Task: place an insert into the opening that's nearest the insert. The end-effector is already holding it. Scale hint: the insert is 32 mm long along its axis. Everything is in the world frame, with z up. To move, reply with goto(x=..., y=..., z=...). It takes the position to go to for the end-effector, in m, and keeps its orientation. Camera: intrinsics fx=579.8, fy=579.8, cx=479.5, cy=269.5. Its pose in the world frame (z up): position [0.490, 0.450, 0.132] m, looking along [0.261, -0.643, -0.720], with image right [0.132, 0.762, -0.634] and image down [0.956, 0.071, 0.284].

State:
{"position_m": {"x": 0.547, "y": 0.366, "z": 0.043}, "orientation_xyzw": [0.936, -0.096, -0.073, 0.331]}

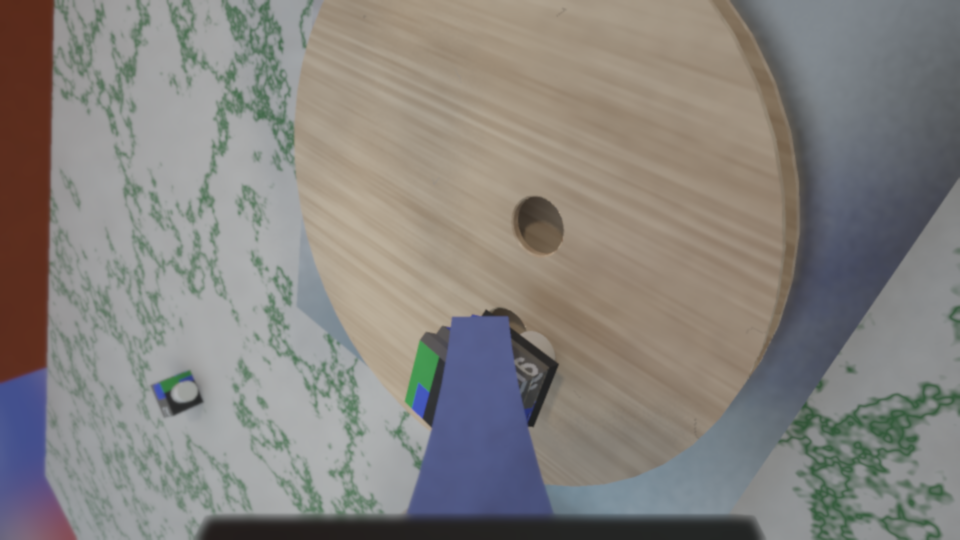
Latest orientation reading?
[0.936, -0.096, -0.073, 0.331]

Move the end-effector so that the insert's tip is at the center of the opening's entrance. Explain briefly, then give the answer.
Now at {"x": 0.547, "y": 0.366, "z": 0.043}
Move by {"x": -0.004, "y": -0.010, "z": -0.001}
x: 0.547 - 0.004 = 0.543
y: 0.366 - 0.010 = 0.356
z: 0.043 - 0.001 = 0.042
So: goto(x=0.543, y=0.356, z=0.042)
